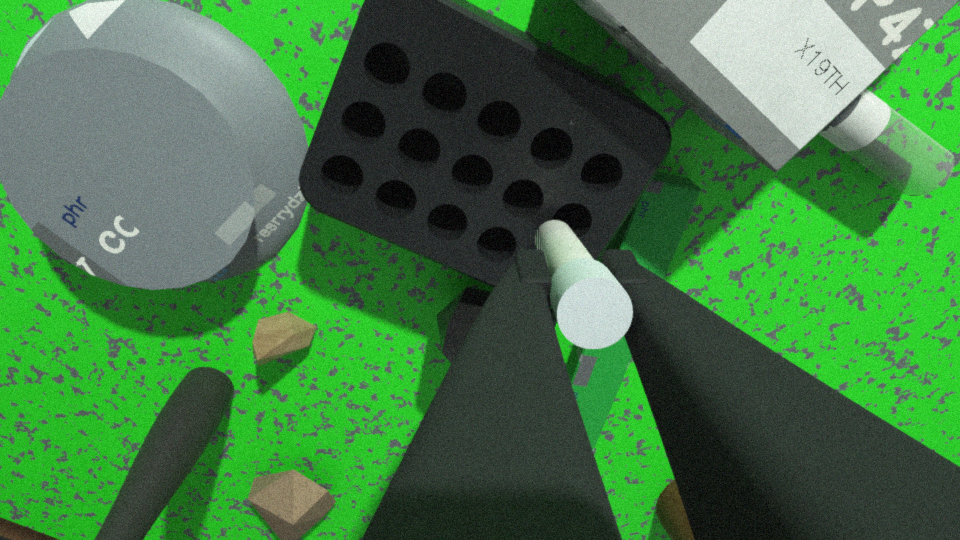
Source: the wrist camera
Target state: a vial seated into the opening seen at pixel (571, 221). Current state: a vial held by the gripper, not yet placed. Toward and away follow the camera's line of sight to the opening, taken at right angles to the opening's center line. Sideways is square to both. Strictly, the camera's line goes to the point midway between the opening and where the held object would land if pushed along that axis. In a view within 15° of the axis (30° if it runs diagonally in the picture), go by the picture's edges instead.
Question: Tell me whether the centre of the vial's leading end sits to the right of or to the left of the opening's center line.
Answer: left

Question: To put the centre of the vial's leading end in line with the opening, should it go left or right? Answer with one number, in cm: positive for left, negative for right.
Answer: -0.6

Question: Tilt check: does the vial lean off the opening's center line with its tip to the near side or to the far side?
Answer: far side

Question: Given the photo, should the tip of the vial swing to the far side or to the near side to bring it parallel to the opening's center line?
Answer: near side

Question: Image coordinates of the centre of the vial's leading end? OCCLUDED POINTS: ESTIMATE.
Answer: (553, 238)

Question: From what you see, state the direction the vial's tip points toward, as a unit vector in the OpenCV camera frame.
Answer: [0.03, -0.24, 0.97]

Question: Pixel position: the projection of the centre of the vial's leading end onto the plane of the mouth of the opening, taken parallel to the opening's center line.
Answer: (550, 228)

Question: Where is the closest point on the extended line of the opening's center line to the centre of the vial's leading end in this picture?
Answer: (575, 231)
